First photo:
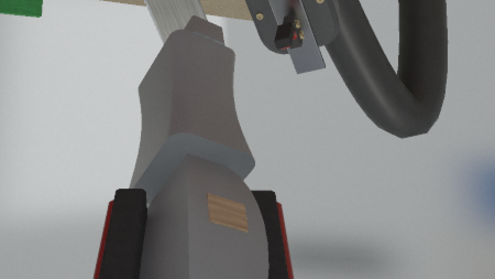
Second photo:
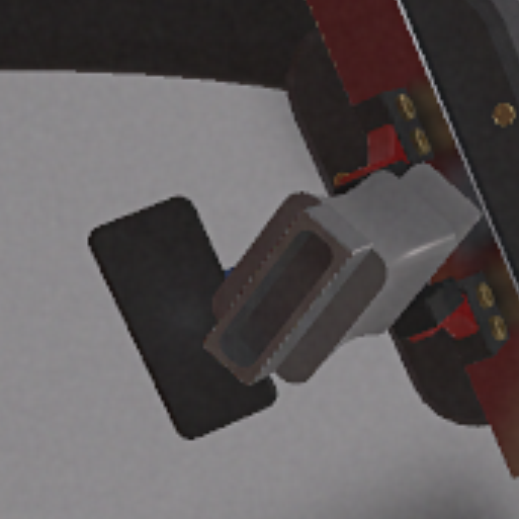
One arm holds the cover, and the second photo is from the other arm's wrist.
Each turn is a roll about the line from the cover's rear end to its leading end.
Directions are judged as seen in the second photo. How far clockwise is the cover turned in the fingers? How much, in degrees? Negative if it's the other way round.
-28
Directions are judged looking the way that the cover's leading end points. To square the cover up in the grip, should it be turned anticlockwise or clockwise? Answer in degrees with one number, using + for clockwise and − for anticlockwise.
-28
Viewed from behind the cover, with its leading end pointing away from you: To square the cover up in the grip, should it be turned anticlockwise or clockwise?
Anticlockwise
